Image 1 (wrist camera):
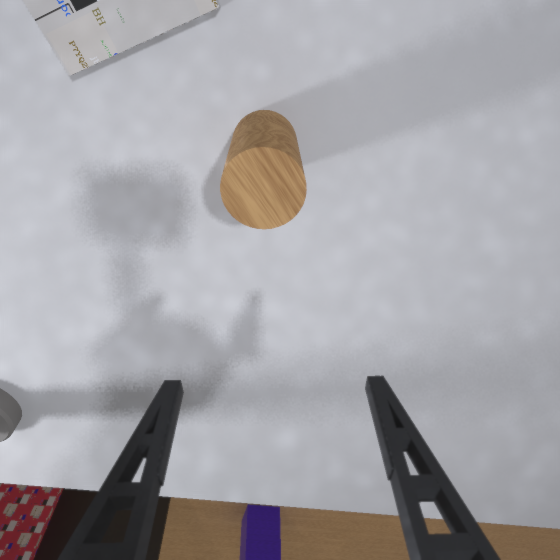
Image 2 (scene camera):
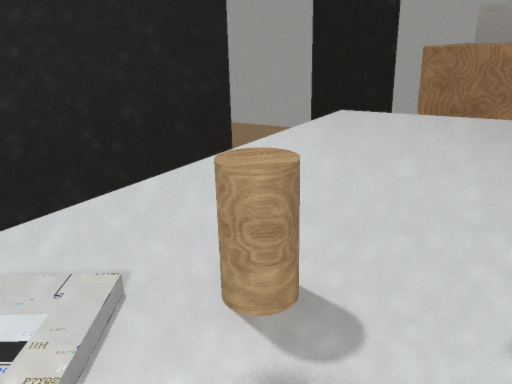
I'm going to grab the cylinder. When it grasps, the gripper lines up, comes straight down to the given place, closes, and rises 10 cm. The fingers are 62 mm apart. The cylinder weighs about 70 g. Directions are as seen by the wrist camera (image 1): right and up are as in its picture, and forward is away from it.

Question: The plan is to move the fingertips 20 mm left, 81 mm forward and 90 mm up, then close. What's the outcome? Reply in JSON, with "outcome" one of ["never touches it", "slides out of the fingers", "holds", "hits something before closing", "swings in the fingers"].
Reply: {"outcome": "hits something before closing"}
